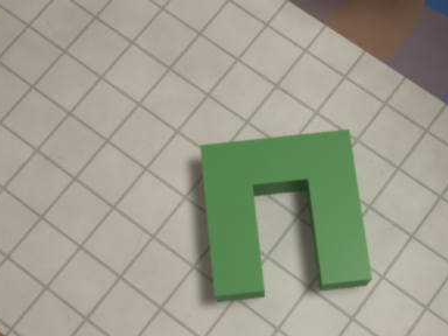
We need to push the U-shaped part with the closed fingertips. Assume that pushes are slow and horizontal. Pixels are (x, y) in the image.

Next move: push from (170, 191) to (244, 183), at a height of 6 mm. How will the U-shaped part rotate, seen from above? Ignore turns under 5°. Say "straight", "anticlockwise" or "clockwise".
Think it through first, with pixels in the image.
In the image, it goes mostly right.
The center of mass is at (282, 208).
The push's line passes above the center of mass.
Pushing right, above the center of mass, turns it clockwise.
Answer: clockwise
